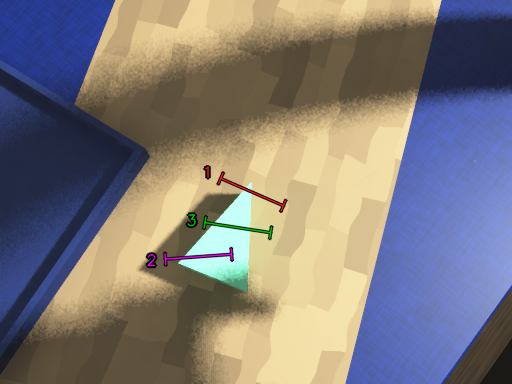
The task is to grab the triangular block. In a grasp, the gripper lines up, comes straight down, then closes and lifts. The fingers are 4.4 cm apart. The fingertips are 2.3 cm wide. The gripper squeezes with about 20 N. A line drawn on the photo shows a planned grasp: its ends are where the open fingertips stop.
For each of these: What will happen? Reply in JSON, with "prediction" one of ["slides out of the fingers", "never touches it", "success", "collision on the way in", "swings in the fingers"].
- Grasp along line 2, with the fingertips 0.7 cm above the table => {"prediction": "collision on the way in"}
